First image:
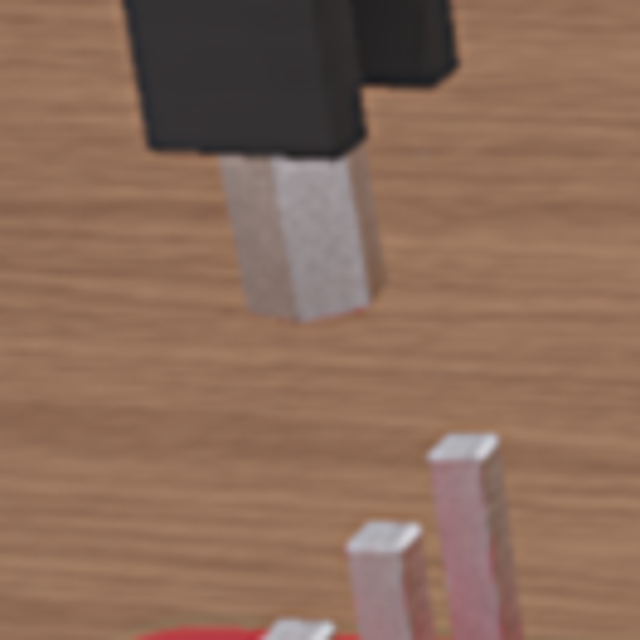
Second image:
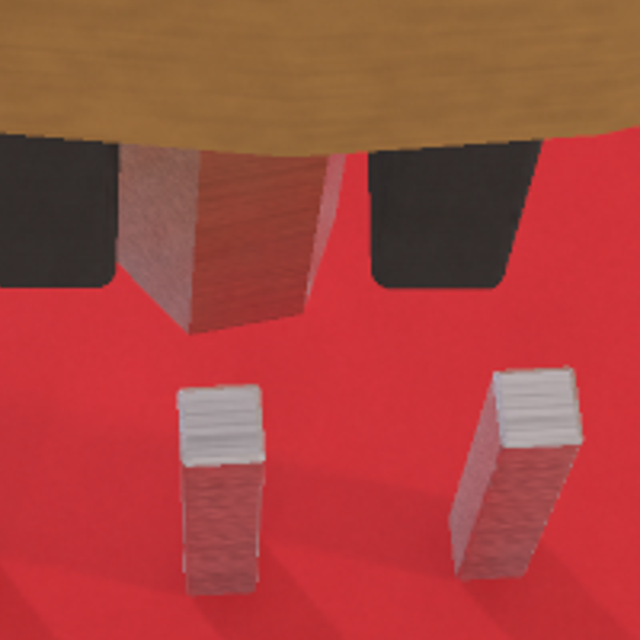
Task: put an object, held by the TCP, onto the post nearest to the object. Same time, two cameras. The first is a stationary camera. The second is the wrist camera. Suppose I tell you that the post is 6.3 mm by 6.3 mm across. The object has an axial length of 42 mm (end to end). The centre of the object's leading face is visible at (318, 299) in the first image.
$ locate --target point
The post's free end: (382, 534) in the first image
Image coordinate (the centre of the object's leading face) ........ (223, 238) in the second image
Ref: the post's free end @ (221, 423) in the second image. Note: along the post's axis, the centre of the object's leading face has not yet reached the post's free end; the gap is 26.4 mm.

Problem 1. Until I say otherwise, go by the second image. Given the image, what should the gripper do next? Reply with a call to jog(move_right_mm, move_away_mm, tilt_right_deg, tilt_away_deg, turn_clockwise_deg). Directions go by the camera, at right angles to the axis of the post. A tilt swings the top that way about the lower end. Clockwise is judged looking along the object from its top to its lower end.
jog(0.0, -3.5, -2, -3, 9)
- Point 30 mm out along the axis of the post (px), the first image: (343, 268)
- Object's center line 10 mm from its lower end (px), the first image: (302, 206)
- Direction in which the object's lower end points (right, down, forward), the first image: [0.09, 0.89, 0.46]
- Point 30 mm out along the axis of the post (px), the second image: (223, 265)
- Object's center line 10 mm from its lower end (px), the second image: (230, 166)
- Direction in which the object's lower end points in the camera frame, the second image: [-0.04, 0.46, 0.89]
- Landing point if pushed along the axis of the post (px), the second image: (221, 379)
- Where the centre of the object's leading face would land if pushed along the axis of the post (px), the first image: (353, 531)

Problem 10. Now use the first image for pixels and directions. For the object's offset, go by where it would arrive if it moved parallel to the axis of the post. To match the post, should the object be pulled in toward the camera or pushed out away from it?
Pulled in
